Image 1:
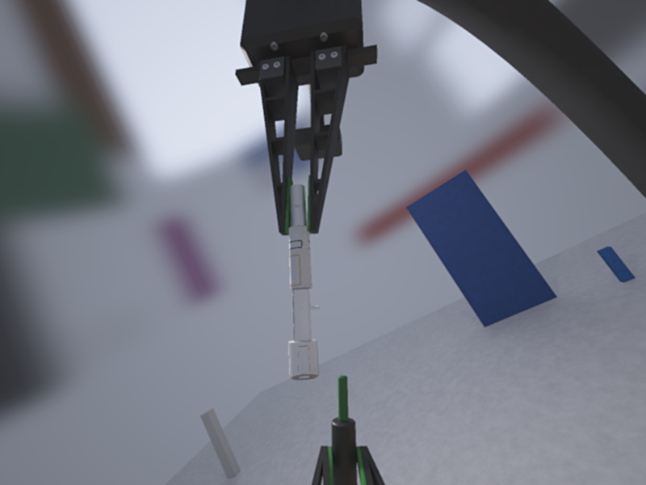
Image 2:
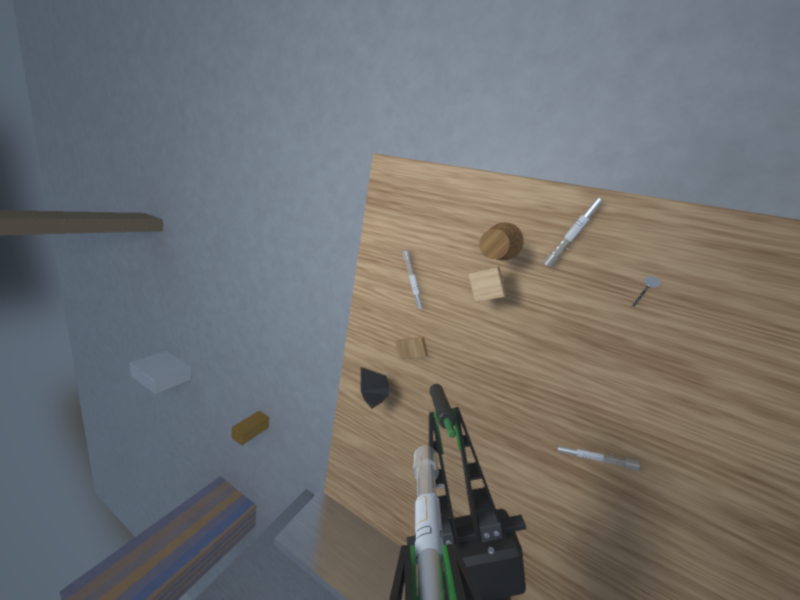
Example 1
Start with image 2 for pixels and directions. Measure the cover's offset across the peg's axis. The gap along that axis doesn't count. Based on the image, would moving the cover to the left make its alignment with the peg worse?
Yes
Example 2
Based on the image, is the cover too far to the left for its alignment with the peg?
Yes
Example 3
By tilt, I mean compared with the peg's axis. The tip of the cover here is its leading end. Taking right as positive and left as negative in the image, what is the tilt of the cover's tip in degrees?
3.4°
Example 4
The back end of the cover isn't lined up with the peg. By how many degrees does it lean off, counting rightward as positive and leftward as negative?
-3.4°
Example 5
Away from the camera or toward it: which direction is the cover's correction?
Toward the camera.
